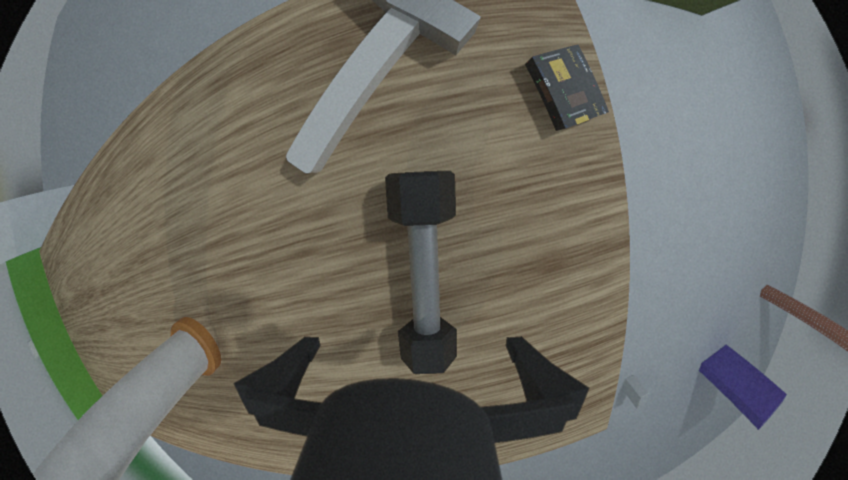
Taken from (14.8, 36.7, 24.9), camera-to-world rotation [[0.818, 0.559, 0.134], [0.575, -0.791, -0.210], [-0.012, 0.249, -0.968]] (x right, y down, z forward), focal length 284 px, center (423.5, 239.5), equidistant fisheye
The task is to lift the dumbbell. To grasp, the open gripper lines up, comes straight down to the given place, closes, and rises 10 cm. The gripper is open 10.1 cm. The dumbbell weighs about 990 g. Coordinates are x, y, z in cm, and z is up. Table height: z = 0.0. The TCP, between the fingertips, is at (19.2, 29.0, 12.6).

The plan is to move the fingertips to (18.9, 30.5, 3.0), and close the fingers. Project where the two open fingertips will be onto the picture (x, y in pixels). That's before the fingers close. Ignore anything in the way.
(363, 262) and (485, 260)

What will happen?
It slips out of the fingers as they lift.
